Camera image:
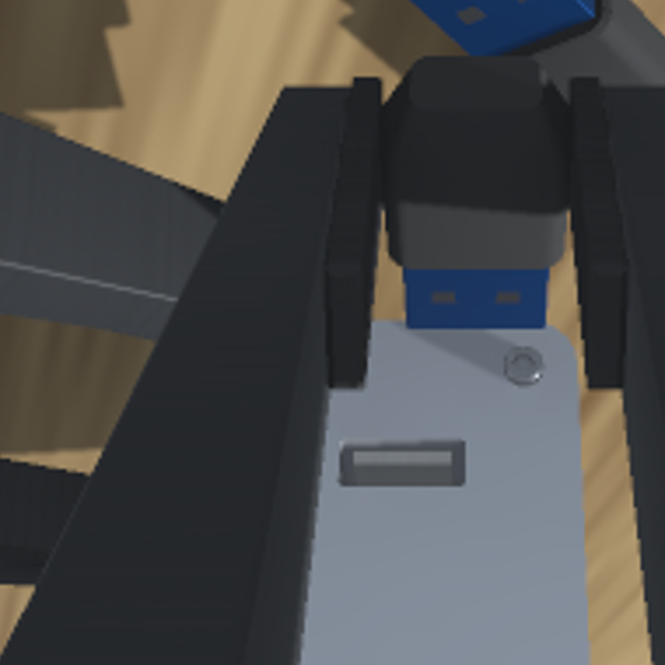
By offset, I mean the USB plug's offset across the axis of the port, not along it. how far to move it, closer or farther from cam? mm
closer, 1.9 mm

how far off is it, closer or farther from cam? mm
farther, 1.9 mm

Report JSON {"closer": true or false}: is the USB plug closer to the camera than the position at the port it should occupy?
{"closer": false}

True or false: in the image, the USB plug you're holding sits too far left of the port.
False
